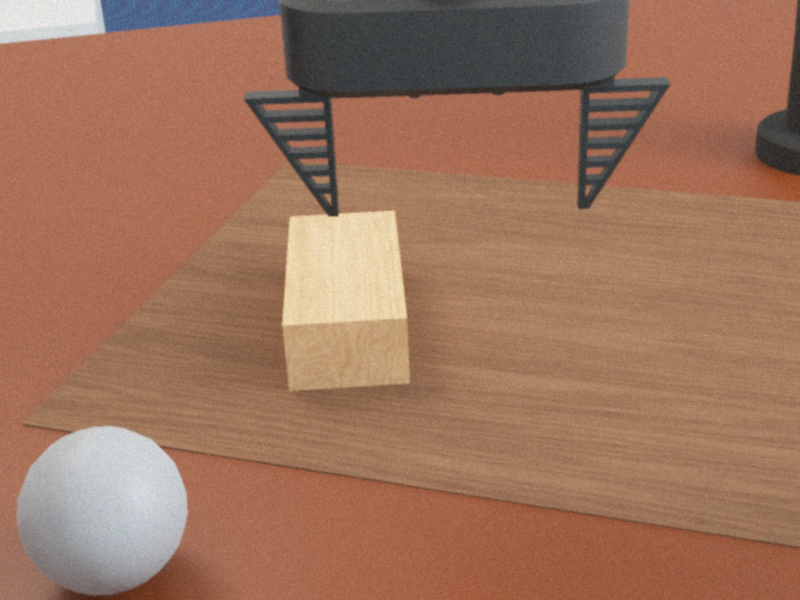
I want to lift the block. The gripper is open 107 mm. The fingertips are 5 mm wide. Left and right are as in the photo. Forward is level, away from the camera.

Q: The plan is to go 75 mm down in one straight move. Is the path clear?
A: Yes.
